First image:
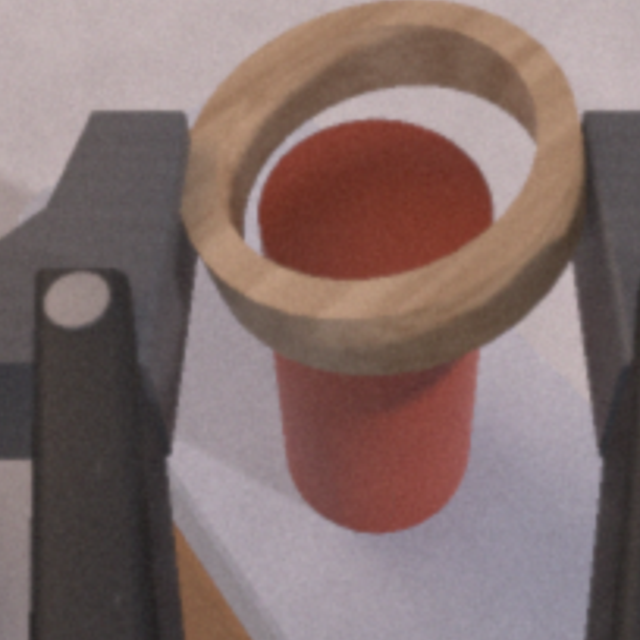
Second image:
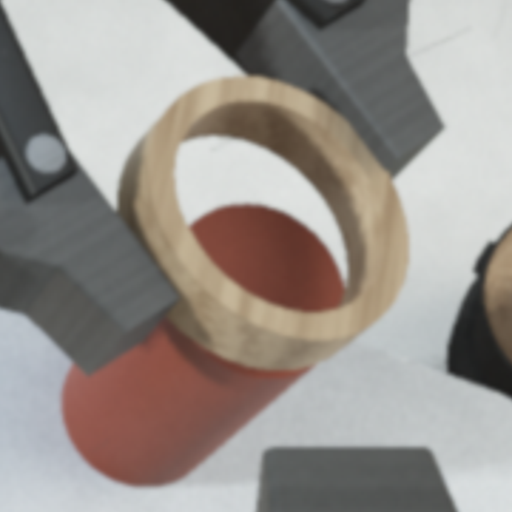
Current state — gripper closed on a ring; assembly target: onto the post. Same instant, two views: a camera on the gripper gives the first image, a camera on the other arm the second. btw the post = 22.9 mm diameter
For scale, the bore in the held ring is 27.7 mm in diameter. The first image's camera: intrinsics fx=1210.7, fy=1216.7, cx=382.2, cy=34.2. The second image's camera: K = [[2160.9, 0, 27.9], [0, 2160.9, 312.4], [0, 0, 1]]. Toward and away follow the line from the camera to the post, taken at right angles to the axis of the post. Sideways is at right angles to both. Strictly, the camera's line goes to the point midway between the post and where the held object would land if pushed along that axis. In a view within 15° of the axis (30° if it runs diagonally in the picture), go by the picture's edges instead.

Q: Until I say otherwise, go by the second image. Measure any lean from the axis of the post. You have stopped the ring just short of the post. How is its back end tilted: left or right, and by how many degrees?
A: Right, 2°

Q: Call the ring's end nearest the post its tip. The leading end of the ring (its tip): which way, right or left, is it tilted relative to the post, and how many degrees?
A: Left, 2°

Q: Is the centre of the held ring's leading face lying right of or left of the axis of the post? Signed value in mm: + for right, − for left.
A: -5.3

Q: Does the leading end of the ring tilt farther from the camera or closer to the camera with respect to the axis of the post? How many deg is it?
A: closer, 11°

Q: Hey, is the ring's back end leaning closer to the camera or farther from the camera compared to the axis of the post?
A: farther

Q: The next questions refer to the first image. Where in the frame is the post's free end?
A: (375, 207)

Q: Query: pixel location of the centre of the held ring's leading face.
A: (393, 201)

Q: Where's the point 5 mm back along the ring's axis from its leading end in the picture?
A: (382, 166)

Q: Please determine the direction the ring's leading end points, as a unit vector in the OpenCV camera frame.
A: [0.20, 0.70, 0.69]

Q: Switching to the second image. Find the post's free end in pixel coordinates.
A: (258, 289)

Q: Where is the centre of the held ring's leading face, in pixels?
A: (245, 238)

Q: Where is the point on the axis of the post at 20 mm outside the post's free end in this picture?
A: (321, 225)

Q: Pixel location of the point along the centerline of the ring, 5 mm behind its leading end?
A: (267, 218)

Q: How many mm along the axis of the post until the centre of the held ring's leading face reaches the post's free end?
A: 7.5 mm

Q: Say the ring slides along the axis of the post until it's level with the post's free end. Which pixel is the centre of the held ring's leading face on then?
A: (224, 262)

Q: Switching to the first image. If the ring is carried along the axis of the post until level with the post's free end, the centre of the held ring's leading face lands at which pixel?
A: (393, 251)
